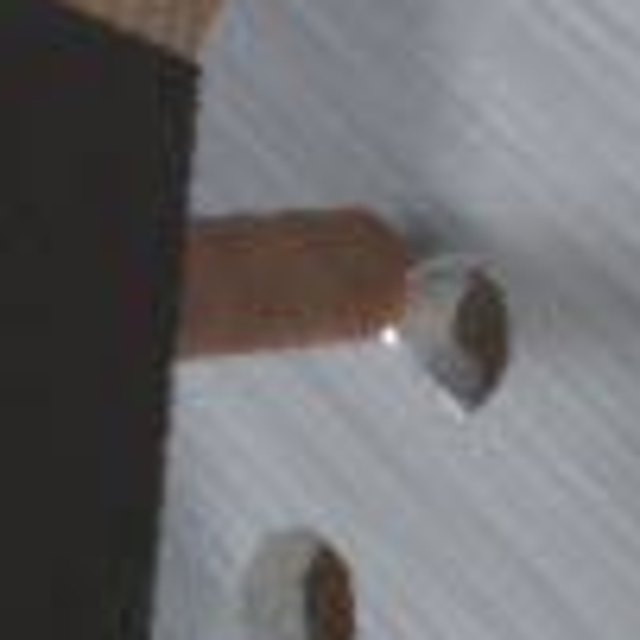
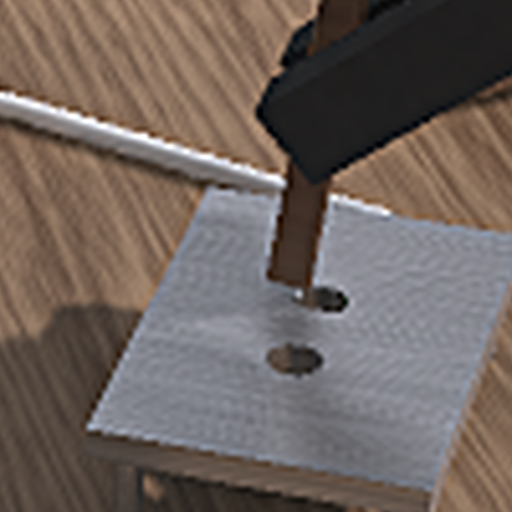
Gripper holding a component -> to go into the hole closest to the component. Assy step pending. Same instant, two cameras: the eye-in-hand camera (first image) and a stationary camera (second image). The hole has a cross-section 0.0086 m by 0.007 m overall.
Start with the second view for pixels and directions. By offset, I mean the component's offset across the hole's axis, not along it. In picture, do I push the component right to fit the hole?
Yes

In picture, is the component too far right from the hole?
No

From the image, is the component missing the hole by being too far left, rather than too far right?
Yes

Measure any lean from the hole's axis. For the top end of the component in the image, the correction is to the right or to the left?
left

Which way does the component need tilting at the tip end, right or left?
Right

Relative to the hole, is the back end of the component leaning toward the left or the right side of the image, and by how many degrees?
Toward the right side, 7 degrees

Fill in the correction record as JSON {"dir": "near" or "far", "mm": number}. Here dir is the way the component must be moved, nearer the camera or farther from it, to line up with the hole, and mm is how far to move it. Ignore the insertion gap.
{"dir": "near", "mm": 1.3}

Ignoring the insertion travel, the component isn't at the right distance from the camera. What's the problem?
It's too far from the camera.

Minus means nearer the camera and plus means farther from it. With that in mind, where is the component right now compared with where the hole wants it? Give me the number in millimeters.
+1.3 mm
